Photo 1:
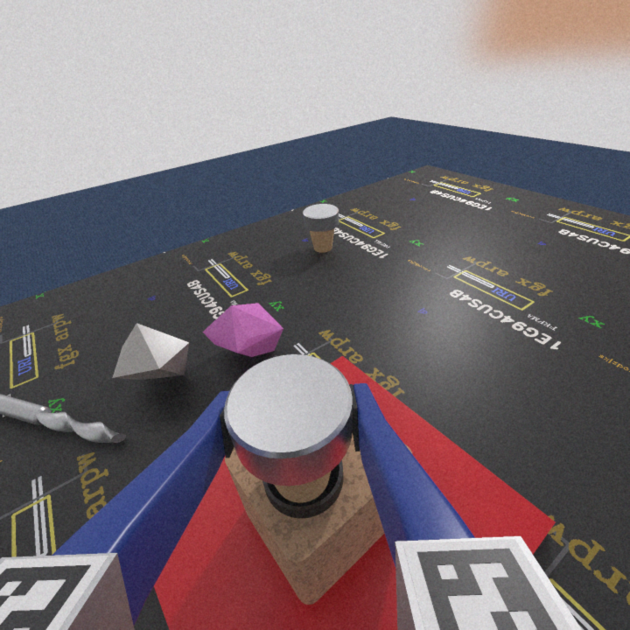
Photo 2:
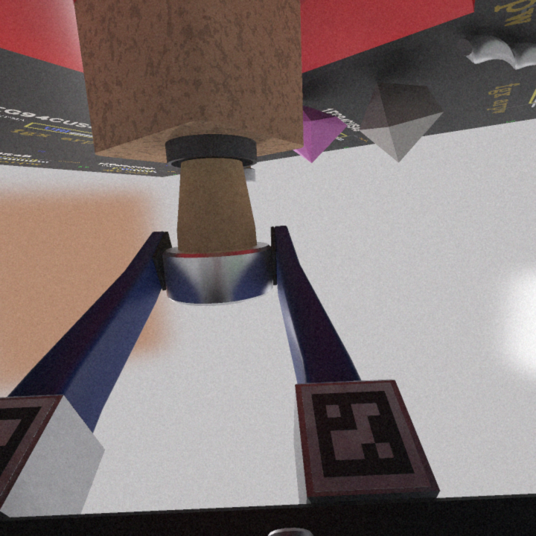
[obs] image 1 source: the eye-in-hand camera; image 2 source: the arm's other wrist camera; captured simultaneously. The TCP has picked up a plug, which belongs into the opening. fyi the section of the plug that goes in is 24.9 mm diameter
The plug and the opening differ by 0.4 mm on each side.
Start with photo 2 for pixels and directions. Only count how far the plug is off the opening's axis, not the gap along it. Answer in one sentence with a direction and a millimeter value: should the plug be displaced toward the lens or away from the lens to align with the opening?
It should be displaced 2.4 mm away from the lens.
